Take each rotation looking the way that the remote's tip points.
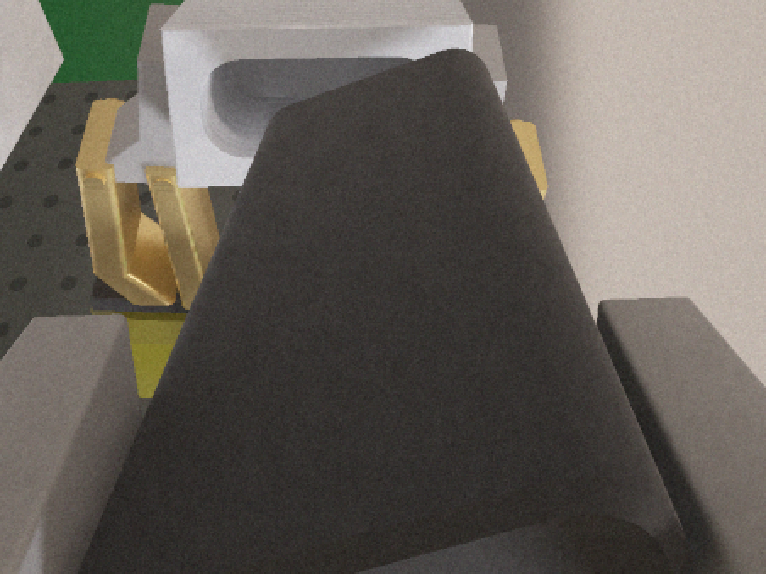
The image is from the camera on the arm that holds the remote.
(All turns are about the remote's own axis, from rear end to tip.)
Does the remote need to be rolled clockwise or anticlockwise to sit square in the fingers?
Clockwise

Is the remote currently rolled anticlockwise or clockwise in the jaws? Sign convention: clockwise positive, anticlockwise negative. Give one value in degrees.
-19
